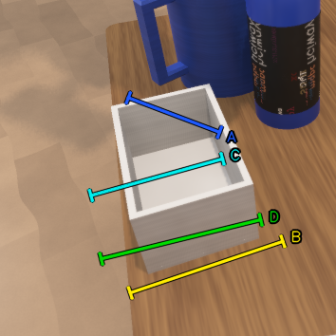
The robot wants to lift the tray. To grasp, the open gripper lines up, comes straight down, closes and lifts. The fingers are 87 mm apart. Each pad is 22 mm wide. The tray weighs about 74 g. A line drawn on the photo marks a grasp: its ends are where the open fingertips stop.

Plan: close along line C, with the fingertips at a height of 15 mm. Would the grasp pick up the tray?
No
